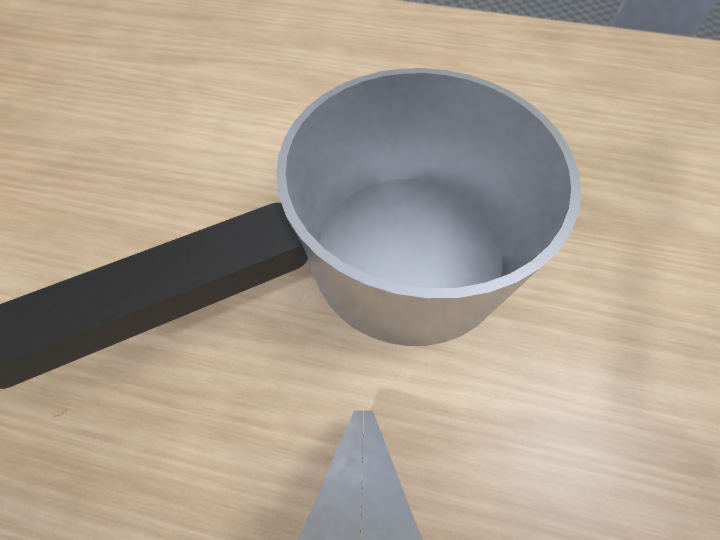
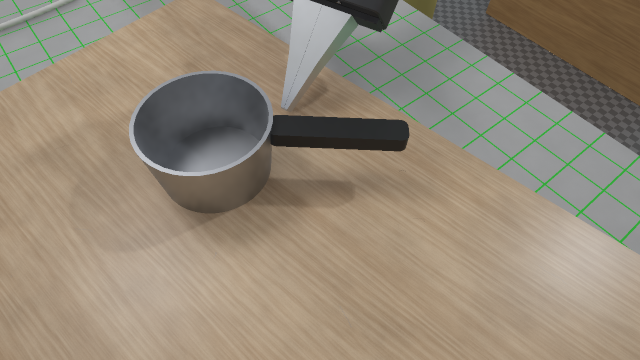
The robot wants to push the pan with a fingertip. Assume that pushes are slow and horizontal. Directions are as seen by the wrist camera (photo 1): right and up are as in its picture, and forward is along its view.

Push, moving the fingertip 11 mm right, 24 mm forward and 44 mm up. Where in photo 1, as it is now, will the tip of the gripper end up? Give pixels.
[387, 305]

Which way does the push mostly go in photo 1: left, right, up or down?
up

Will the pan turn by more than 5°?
No.

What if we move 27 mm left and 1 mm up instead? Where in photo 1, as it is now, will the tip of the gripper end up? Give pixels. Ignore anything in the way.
[294, 419]

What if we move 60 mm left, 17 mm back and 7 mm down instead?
[194, 457]
